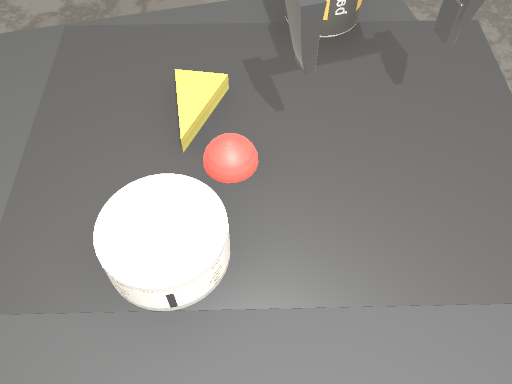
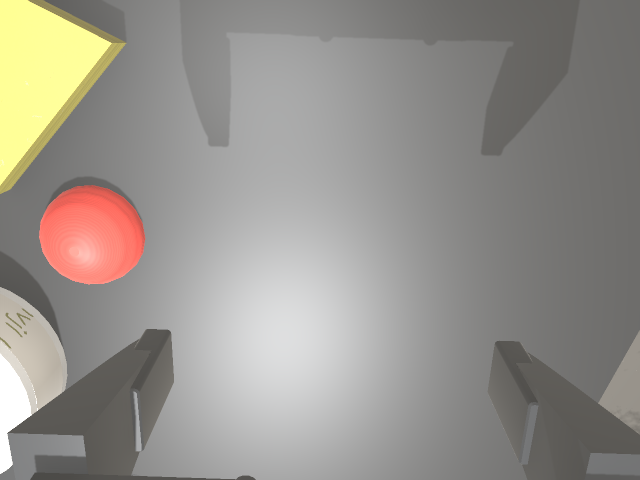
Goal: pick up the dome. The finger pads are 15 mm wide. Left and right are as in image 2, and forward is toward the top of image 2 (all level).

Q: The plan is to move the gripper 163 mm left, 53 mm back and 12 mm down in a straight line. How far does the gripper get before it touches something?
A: All the way
